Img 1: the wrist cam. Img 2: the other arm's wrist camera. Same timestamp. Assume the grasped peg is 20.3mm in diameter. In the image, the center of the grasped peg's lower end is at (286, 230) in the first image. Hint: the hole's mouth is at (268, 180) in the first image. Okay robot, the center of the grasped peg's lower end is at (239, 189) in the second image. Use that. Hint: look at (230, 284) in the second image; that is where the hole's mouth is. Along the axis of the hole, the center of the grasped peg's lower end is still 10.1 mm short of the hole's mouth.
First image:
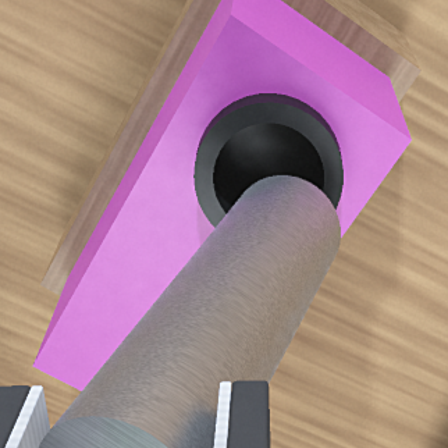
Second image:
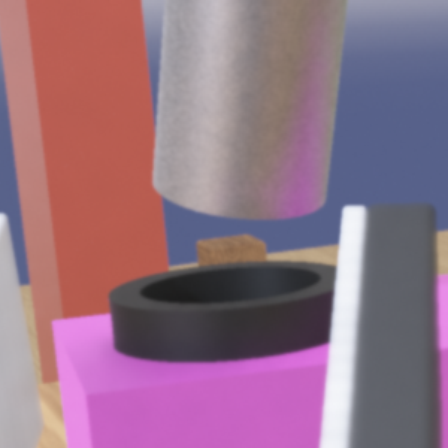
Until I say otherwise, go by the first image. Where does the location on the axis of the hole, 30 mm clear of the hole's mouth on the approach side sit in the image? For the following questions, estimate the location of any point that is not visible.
(268, 245)
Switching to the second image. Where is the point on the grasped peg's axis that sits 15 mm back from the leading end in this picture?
(251, 64)
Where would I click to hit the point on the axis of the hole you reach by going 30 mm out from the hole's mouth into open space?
(206, 20)
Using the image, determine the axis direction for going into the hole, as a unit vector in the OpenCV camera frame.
[0.06, 0.96, 0.26]
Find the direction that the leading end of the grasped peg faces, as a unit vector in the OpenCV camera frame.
[-0.13, 0.90, 0.42]
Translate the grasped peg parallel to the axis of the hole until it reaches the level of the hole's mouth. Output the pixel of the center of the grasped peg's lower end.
(247, 272)
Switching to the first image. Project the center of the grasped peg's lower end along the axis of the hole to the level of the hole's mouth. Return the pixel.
(285, 209)
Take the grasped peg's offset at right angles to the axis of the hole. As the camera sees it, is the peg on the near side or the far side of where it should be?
the far side
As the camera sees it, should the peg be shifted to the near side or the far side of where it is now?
the near side
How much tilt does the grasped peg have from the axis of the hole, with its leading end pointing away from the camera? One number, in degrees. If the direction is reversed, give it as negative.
+0.6
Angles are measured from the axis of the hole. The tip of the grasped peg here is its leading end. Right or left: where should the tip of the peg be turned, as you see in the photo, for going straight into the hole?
left
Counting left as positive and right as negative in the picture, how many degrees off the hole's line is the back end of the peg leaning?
14.9°
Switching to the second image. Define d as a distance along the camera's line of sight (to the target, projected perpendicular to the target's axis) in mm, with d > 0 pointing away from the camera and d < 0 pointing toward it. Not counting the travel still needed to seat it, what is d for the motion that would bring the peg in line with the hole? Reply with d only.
-6.3
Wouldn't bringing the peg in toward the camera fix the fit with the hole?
Yes
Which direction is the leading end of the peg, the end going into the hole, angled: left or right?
left
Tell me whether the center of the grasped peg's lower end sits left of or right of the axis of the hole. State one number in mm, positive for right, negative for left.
+2.1
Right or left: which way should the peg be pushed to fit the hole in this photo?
It should be pushed to the left.
